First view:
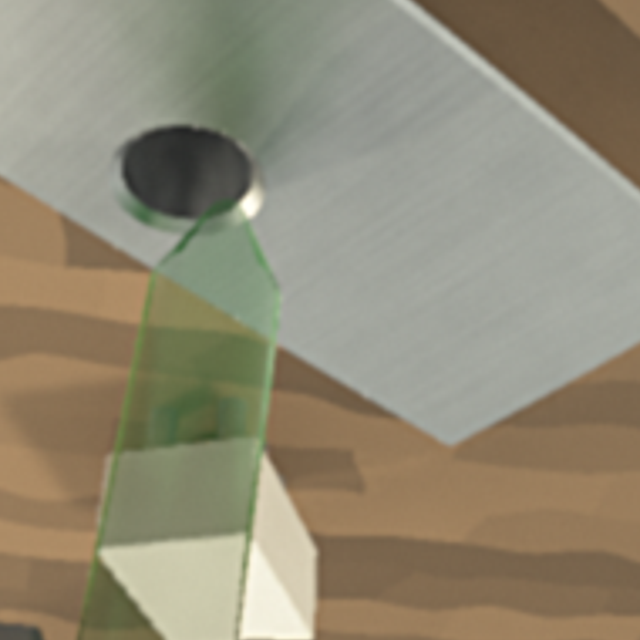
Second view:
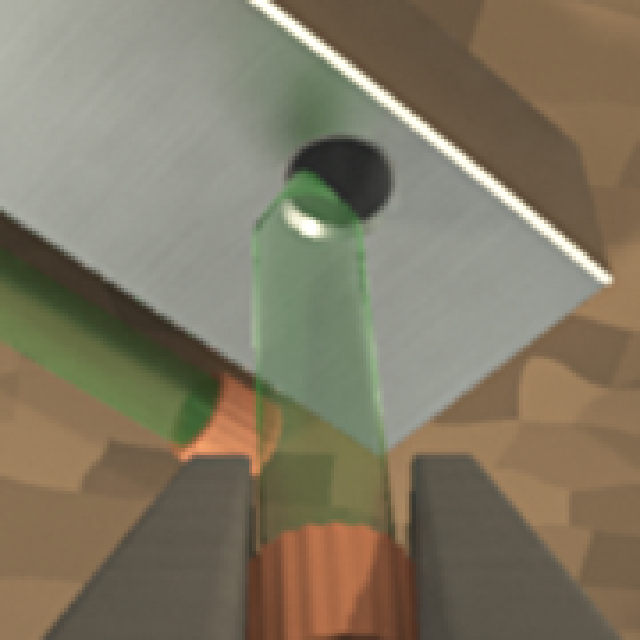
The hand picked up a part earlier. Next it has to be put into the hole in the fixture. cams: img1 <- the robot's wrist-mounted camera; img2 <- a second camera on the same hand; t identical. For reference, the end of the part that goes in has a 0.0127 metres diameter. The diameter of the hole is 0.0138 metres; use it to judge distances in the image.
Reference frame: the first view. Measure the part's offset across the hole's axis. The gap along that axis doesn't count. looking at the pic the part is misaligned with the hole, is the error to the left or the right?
to the right

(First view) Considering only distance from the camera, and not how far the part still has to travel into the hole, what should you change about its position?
Move it closer to the camera

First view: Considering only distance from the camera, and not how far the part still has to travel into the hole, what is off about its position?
It is too far from the camera

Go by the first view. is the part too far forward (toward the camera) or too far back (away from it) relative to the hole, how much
too far back, 1.7 mm

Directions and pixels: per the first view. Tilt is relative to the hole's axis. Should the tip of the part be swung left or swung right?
It should be swung left.

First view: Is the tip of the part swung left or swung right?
It's swung right.
